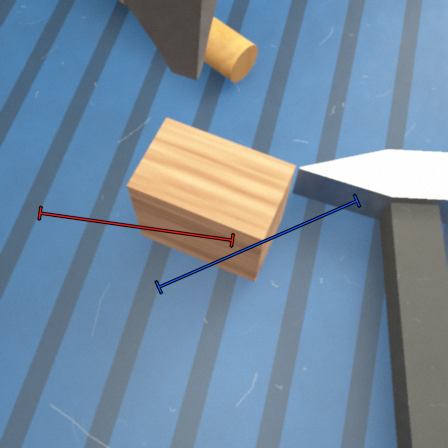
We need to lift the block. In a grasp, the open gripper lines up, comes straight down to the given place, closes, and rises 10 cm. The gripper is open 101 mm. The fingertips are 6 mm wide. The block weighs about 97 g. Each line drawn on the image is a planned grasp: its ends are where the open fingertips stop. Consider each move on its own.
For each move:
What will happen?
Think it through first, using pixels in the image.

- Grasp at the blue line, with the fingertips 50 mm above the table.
Open fingertips: (158, 287) and (357, 200)
Way in: clear.
The fingers overlap it by 7 mm from their tips.
They meet a corner or a slope.
That's too steep for friction to hold.
Answer: It slips out as the fingers close.

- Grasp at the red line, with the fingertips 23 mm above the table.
Open fingertips: (40, 213) and (232, 240)
Way in: a finger hits the block at (235, 216).
Answer: A finger hits the block on the way in.
